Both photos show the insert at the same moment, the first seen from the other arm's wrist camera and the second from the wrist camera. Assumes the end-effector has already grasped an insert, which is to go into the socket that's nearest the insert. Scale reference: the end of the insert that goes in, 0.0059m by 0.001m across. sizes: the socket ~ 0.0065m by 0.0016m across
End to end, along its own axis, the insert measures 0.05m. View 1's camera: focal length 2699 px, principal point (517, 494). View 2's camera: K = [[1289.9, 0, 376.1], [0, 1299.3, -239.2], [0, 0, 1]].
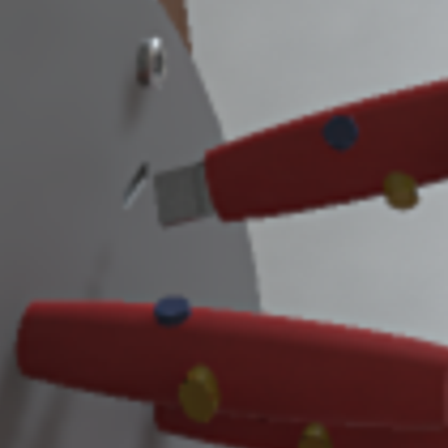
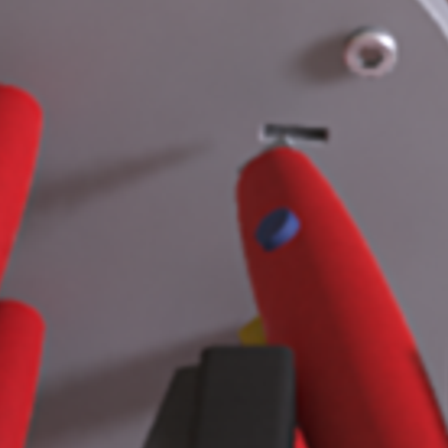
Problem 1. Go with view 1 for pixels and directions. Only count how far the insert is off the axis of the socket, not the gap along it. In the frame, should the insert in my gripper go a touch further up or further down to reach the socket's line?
up

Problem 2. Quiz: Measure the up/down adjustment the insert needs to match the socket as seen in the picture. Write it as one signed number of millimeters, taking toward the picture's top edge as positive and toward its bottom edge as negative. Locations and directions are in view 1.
+1.4 mm

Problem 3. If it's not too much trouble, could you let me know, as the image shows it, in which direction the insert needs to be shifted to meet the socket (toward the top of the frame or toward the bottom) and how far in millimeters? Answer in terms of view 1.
Toward the top of the frame, 1.4 mm

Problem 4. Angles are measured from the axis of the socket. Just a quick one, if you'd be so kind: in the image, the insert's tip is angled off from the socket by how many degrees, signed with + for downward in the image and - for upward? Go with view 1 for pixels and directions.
+19°

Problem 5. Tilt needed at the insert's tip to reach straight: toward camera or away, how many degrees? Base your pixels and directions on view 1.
Away, 5°

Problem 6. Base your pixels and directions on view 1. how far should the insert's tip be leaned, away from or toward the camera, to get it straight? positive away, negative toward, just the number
+5°

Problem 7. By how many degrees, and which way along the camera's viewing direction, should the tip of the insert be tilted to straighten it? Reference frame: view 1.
5° away from the camera

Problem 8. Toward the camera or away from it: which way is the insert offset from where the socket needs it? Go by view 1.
Toward

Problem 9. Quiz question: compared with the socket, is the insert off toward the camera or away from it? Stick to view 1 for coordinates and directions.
Toward it

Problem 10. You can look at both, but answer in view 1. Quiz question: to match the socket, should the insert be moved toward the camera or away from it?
Away from it
